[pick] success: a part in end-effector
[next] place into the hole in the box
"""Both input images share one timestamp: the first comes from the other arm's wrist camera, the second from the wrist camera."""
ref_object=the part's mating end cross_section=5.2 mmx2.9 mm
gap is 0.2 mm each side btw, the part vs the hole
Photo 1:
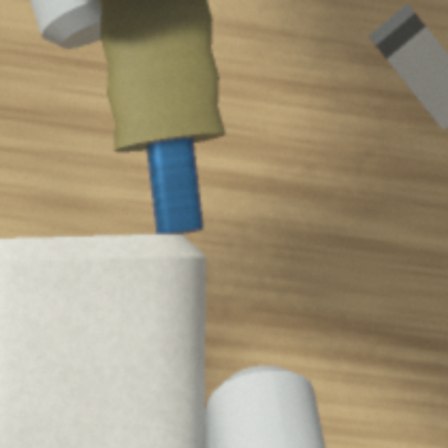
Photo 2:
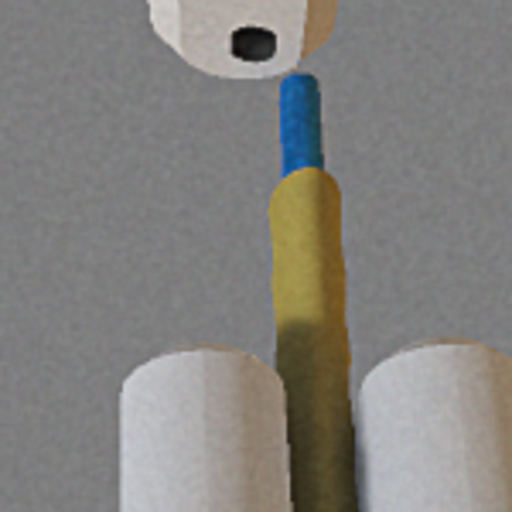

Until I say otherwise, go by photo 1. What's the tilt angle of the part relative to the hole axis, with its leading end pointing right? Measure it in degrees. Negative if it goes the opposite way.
7
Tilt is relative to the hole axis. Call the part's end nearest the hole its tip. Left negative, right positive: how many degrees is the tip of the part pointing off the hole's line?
7°
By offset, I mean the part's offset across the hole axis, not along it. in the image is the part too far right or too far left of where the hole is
too far right
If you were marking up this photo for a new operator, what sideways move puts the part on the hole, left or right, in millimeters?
Left, 5.4 mm
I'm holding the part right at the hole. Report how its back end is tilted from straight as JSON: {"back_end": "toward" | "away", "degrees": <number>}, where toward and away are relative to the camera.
{"back_end": "away", "degrees": 4}
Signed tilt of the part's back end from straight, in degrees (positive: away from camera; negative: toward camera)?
+4°
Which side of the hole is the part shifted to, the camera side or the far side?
The far side, 4.5 mm.
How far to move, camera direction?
4.5 mm toward the camera.
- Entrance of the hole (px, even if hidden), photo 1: (128, 237)
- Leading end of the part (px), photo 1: (180, 233)
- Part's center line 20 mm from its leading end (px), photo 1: (158, 45)
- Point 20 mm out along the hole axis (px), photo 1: (128, 37)
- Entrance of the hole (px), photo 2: (253, 44)
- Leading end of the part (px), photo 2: (298, 90)
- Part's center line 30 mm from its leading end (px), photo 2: (318, 474)
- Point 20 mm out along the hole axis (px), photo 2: (237, 314)
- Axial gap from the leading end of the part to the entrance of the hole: 0.5 mm
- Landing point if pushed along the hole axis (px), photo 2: (299, 85)
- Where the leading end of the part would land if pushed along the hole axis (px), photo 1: (180, 237)
